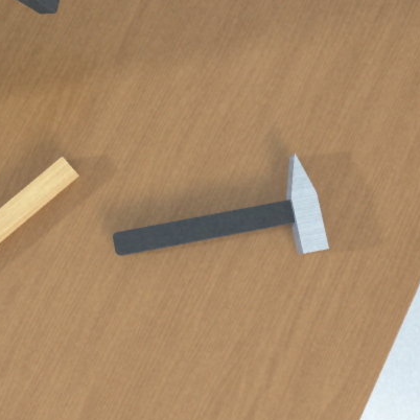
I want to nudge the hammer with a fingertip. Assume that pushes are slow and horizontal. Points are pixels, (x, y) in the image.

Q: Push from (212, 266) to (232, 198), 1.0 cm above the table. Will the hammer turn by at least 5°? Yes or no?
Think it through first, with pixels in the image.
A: In the image, it goes mostly up.
The center of mass is at (293, 214).
The push's line passes left of the center of mass.
Pushing up, left of the center of mass, turns it clockwise.
Answer: Yes
